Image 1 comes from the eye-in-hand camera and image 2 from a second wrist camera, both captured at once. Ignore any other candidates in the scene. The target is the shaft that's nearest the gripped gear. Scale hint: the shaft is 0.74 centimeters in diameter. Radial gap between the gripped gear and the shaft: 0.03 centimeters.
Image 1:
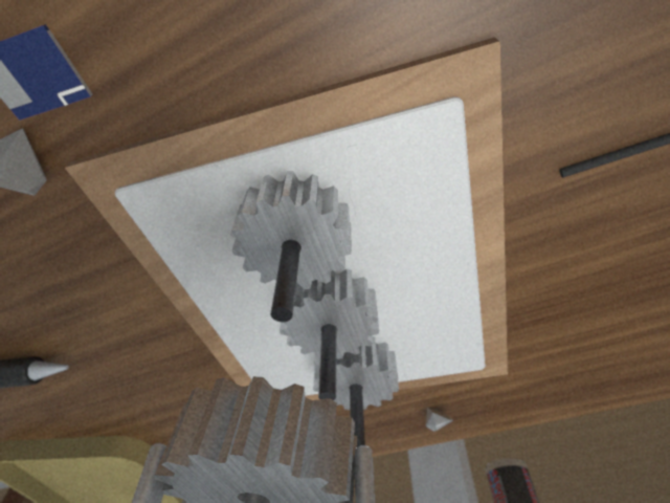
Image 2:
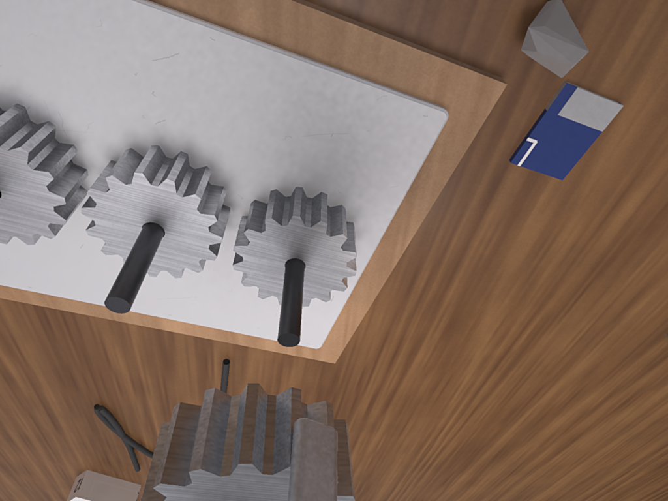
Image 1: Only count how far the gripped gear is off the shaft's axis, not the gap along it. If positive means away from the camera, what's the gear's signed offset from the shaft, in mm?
+6.6 mm
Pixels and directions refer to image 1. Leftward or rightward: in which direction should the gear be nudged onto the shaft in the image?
Leftward
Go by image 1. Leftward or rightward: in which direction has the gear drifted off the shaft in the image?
Rightward
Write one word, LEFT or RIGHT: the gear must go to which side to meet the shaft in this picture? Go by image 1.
LEFT
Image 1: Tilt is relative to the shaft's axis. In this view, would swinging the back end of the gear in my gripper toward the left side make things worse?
Yes
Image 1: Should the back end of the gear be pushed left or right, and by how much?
Right, 5°
